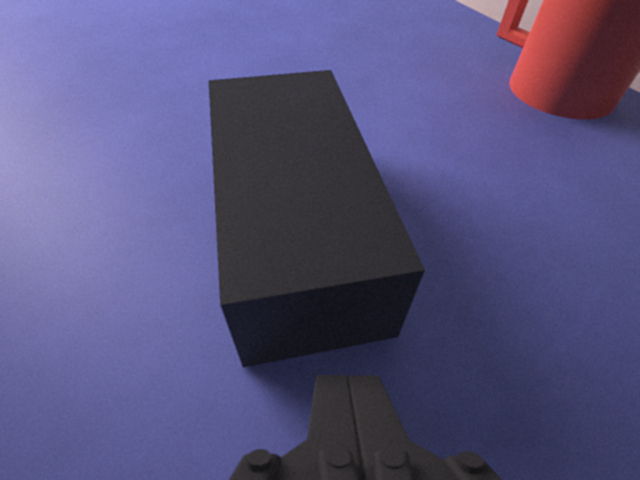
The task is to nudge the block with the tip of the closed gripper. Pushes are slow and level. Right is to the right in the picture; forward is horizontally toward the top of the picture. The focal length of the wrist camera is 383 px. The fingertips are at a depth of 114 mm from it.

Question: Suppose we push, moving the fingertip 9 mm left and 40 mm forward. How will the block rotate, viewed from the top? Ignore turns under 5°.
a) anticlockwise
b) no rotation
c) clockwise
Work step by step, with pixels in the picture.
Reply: The push goes from (347, 400) to (317, 286).
In the picture, it goes mostly up.
The center of mass is at (293, 195). Projected to the push's height, it's at (293, 184).
The push's line passes through the center of mass.
Pushing up, through the center of mass, slides it with almost no turn.
Answer: b

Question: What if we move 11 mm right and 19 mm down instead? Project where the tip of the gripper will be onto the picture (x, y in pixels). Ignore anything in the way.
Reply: (375, 418)

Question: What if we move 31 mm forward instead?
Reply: (343, 308)

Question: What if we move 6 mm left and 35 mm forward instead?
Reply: (327, 299)
